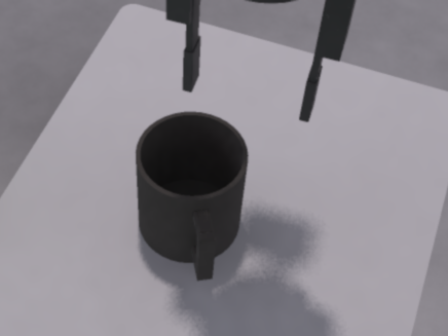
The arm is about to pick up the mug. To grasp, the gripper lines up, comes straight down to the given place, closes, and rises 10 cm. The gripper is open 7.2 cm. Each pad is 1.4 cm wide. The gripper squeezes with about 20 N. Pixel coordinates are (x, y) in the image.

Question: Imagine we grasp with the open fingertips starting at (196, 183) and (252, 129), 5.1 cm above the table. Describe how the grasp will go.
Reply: It's held firmly, and lifts cleanly.
